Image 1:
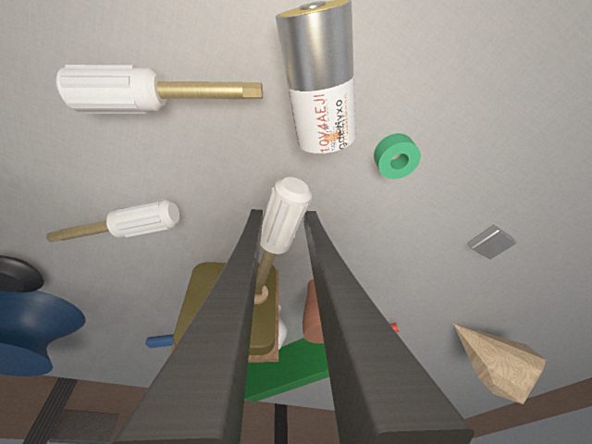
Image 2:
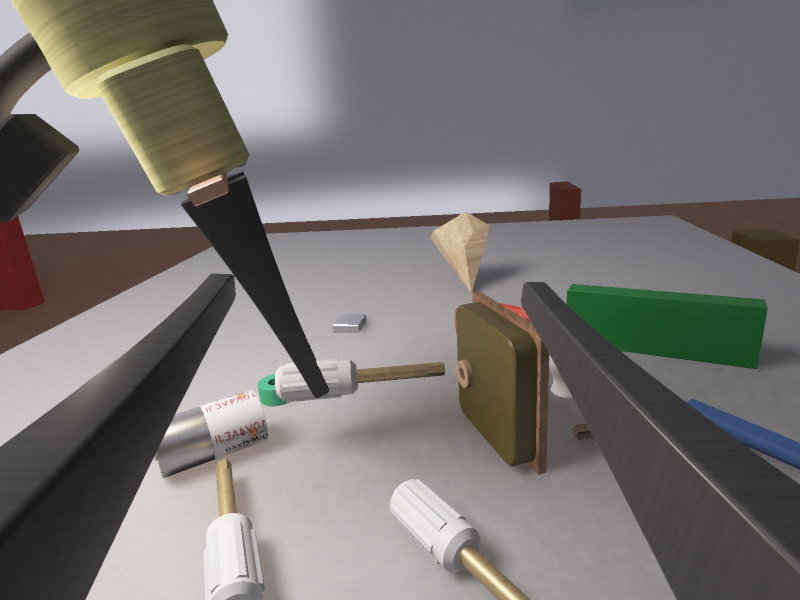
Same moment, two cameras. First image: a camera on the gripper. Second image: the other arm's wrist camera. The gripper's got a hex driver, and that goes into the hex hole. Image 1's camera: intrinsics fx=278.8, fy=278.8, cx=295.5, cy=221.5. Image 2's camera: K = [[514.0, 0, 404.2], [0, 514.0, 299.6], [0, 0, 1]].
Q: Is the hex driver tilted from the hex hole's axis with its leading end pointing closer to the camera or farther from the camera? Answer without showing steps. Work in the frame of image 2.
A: closer
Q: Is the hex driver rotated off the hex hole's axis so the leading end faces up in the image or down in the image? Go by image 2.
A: down
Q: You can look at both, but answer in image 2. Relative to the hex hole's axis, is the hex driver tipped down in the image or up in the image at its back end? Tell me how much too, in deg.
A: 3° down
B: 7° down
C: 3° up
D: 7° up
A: D
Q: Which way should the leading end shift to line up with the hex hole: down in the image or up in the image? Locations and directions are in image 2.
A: down
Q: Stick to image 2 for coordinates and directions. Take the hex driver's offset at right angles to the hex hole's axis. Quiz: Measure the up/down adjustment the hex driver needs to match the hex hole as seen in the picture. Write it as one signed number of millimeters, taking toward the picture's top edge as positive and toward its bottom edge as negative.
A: -5.8 mm
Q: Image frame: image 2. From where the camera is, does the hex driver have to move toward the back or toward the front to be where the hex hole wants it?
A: back
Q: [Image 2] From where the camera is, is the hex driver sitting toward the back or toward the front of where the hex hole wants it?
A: front
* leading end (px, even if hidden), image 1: (256, 290)
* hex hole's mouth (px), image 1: (257, 291)
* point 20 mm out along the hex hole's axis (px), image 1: (256, 276)
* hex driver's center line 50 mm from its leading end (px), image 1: (272, 246)
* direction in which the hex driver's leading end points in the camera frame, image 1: [-0.30, 0.71, 0.63]
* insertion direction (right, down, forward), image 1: [-0.07, 0.75, 0.66]
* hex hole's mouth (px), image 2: (461, 374)
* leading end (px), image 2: (444, 368)
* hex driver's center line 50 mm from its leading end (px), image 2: (361, 375)
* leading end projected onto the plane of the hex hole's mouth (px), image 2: (461, 364)
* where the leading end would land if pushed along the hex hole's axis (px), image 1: (256, 299)
